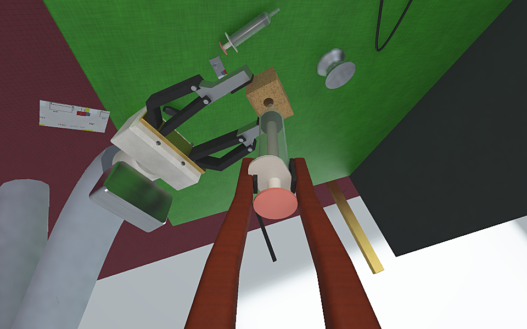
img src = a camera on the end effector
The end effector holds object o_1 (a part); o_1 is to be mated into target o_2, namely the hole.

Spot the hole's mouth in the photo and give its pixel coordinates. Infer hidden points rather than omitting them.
(268, 102)
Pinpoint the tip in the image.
(270, 106)
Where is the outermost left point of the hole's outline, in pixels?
(263, 103)
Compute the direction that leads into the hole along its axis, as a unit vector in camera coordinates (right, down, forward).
[-0.08, -0.66, 0.75]
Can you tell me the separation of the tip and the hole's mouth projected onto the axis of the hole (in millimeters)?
9
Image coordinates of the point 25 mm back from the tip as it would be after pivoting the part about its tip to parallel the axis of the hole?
(274, 123)
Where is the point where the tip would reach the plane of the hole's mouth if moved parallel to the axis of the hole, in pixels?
(269, 100)
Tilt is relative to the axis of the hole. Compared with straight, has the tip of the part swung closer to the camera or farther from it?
farther
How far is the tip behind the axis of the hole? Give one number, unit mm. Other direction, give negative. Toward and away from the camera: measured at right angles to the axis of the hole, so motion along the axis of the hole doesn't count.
-1
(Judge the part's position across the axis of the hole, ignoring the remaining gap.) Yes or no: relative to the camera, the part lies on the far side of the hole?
No
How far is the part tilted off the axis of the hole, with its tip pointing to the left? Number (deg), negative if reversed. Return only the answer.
-4
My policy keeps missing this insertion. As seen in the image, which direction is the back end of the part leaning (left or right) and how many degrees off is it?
Left, 4 degrees
